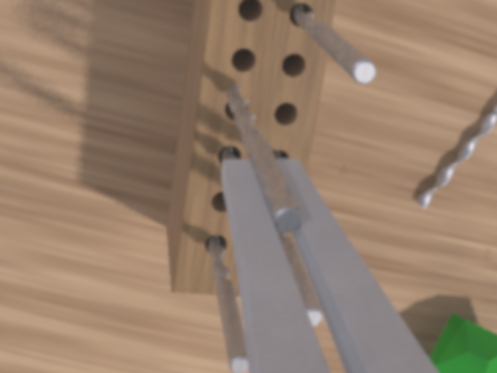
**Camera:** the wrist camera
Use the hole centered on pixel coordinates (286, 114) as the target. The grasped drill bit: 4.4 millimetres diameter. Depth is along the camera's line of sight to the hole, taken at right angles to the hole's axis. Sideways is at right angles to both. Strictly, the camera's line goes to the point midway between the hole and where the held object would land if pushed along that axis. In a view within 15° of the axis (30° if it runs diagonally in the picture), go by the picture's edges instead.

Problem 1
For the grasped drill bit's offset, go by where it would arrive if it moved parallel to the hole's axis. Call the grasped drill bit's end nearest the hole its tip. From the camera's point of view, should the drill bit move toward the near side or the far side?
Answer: Toward the far side.

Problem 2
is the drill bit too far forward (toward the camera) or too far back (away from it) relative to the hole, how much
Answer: too far forward, 12.1 mm

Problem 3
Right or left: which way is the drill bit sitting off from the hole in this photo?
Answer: left
